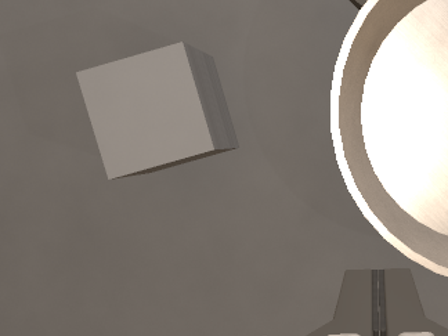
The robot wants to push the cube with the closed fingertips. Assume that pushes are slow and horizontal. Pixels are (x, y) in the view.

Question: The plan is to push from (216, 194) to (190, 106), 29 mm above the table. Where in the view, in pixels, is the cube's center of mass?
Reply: (164, 113)

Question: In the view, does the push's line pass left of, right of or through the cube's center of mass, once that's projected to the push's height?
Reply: Right of it

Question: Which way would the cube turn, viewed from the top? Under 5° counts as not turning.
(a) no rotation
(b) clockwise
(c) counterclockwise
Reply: c
